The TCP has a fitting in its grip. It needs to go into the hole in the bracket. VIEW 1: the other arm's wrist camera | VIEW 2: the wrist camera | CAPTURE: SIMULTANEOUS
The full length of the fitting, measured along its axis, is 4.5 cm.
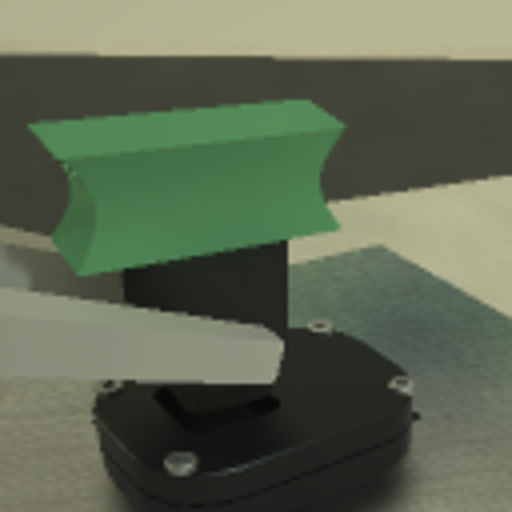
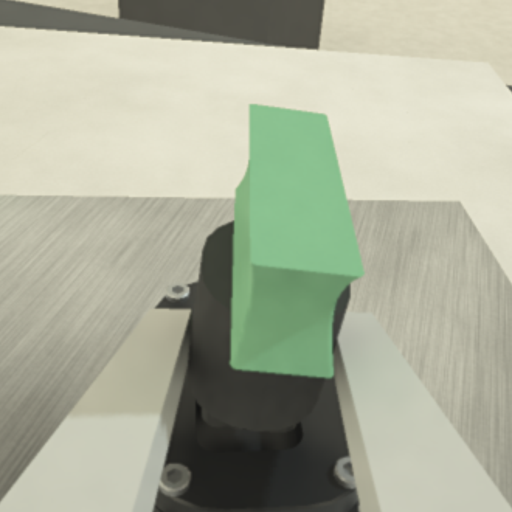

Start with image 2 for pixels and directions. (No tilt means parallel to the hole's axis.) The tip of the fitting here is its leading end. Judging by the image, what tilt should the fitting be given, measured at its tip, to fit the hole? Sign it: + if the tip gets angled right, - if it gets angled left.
5°

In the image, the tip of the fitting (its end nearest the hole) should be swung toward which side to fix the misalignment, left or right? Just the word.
right

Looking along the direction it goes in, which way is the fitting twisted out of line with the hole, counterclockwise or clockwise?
It's twisted 4° clockwise out of line.

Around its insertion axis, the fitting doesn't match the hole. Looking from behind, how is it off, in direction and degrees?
Clockwise by 4°

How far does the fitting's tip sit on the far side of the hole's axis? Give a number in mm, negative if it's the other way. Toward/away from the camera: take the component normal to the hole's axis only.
0.0

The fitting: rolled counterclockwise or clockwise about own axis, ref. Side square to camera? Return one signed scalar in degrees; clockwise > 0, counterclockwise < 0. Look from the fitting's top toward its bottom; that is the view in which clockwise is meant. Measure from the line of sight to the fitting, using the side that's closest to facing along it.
-10
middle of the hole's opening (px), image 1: [216, 399]
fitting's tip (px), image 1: [214, 383]
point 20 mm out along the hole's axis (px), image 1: [205, 296]
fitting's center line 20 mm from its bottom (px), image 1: [207, 281]
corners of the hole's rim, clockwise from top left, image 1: [146, 391], [237, 365], [287, 407], [193, 438]
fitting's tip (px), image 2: [248, 393]
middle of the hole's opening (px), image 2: [247, 407]
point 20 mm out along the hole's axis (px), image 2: [255, 323]
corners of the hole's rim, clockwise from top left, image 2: [195, 369], [291, 367], [305, 448], [196, 452]
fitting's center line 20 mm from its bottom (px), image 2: [267, 308]
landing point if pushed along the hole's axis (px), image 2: [247, 407]
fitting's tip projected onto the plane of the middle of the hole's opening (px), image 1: [216, 399]

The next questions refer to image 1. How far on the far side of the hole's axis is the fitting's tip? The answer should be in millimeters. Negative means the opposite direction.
0.0

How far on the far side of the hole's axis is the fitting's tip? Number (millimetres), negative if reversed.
0.0
